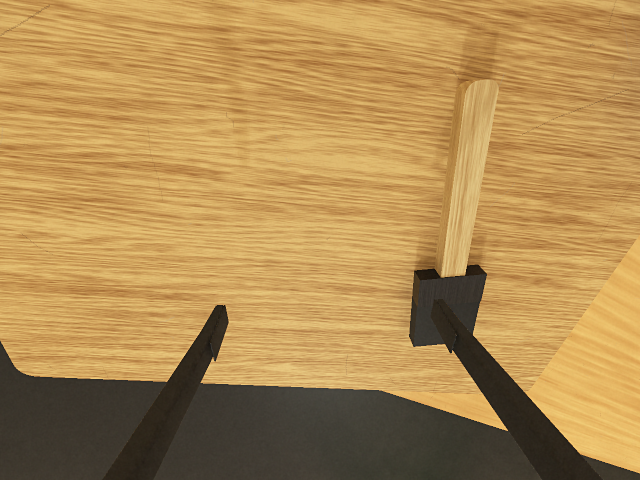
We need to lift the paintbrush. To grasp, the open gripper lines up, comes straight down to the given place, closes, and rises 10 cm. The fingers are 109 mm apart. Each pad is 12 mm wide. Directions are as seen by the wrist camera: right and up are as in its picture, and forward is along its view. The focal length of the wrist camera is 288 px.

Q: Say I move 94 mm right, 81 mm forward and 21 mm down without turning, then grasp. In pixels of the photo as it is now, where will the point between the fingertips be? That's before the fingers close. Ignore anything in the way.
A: (442, 312)

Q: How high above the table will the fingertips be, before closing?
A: 8 mm

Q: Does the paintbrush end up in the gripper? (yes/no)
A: yes
